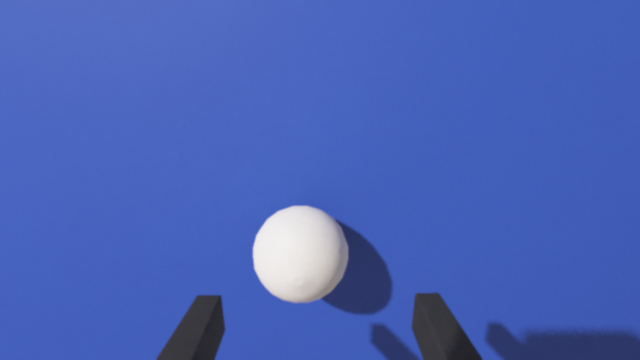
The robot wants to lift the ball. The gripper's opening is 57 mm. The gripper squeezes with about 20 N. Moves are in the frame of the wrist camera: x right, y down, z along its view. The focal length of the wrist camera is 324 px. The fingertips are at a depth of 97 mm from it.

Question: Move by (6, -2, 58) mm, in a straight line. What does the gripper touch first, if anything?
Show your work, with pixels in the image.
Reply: Path of the gripper's tip: (318, 312) to (332, 258)
Height above the table: 72 mm to 16 mm
After 40 mm, a finger hits the ball at (260, 264).
Answer: The ball

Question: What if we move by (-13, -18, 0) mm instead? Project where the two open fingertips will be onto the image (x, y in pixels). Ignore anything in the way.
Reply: (178, 254) and (368, 252)

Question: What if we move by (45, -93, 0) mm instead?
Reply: (373, 5) and (562, 4)

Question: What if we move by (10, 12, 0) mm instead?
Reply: (257, 354) and (447, 352)

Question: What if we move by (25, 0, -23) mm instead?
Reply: (304, 355) and (551, 352)
